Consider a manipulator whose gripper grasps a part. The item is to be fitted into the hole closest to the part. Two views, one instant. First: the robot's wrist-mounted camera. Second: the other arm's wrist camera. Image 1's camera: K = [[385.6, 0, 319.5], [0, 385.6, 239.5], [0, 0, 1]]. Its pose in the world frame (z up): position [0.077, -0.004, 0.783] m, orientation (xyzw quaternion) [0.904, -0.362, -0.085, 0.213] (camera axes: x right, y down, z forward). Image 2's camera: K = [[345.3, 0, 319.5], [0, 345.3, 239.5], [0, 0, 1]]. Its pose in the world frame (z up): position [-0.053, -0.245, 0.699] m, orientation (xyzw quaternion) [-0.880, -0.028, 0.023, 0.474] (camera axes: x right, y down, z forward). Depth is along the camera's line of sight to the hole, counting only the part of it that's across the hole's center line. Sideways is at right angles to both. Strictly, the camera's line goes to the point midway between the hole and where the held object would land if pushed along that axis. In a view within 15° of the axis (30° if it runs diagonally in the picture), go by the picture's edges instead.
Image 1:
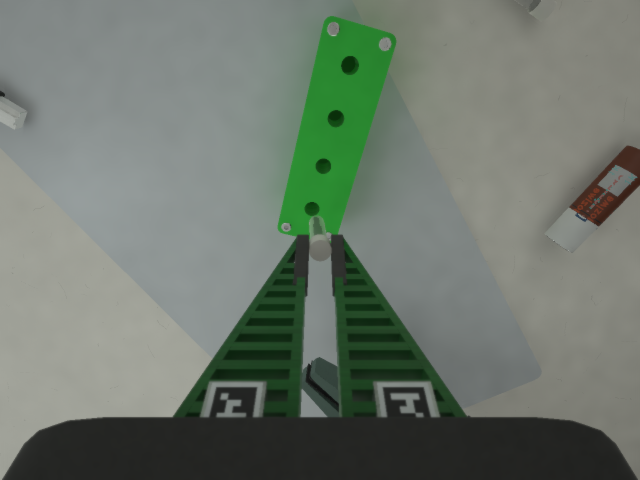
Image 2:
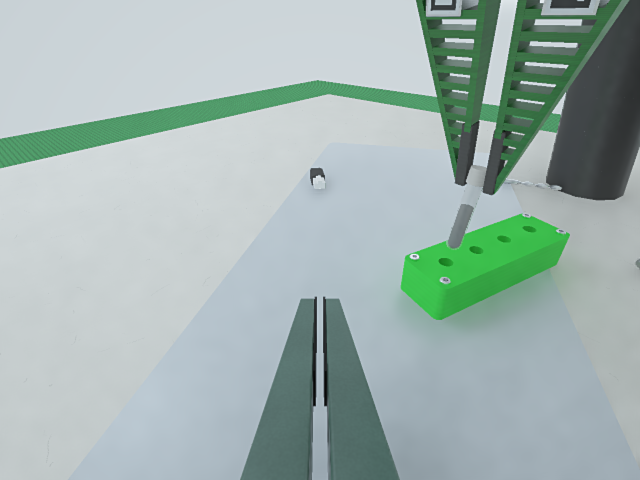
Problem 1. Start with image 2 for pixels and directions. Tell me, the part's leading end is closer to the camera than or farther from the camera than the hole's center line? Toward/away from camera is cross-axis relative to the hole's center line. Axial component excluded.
Closer
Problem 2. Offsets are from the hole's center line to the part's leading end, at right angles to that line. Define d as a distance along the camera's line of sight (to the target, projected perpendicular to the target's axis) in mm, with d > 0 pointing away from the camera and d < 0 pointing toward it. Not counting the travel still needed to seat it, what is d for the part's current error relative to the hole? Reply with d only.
-3.2
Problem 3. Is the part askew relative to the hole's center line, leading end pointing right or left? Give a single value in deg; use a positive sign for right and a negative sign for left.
-6
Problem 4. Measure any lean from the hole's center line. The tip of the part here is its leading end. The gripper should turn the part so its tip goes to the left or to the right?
So the tip goes to the right.
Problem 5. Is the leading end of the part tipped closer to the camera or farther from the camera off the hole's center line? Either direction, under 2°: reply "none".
Closer
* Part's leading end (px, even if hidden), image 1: [316, 220]
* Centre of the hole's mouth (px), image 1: [312, 209]
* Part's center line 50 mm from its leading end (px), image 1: [320, 250]
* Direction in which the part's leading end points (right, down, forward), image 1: [-0.05, -0.31, 0.95]
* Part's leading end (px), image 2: [451, 248]
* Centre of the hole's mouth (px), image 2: [445, 262]
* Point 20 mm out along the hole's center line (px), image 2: [452, 235]
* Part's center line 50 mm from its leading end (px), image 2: [480, 169]
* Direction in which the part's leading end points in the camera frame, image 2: [-0.12, 0.86, 0.49]
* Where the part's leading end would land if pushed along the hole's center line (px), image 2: [447, 265]
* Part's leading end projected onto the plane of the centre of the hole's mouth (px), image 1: [316, 212]
